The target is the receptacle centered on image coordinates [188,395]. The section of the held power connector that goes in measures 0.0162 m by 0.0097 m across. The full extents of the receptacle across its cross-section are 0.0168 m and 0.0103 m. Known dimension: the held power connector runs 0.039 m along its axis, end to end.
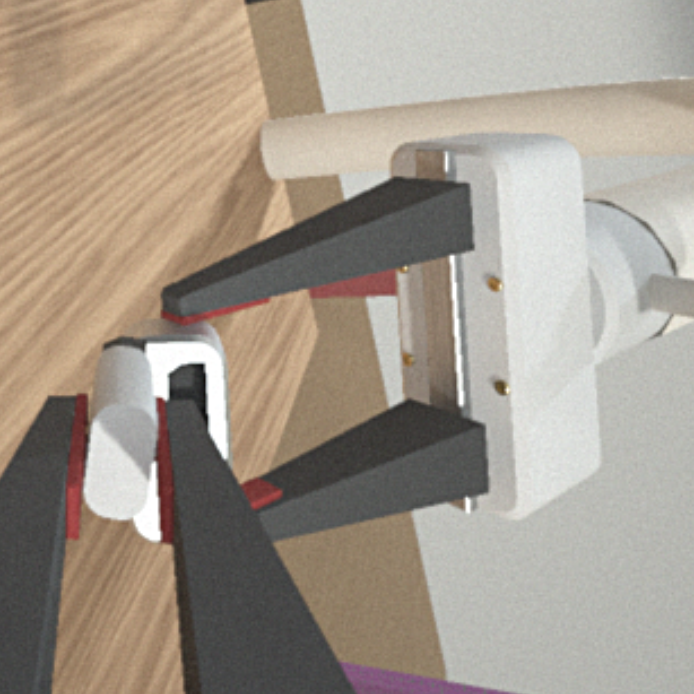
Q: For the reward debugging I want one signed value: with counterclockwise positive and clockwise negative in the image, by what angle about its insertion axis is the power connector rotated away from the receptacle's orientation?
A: -10.1°
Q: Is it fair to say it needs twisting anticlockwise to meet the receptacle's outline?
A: Yes
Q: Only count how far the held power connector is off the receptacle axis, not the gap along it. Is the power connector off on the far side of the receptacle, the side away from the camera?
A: No
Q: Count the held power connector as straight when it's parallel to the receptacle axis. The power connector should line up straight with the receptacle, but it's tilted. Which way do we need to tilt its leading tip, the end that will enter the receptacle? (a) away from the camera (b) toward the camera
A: a
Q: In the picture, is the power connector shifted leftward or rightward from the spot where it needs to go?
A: It's shifted leftward.
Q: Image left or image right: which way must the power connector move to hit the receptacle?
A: Image right
